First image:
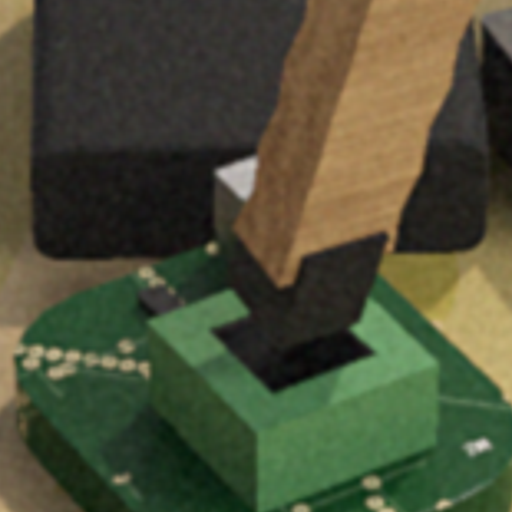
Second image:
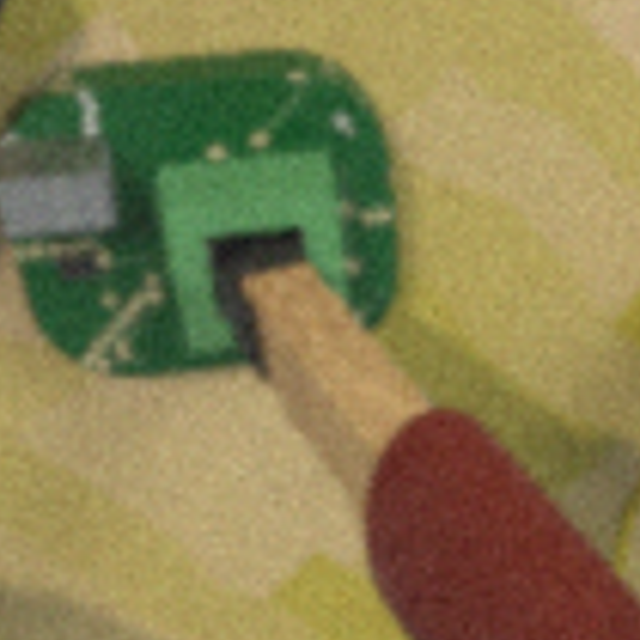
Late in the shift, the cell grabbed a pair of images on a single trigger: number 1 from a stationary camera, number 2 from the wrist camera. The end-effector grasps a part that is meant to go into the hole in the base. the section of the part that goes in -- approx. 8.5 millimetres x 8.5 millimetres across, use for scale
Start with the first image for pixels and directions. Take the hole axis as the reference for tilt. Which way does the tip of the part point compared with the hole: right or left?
Left
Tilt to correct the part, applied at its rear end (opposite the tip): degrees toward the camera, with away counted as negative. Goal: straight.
-8°
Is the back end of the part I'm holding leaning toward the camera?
Yes.
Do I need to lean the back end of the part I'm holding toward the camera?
No.
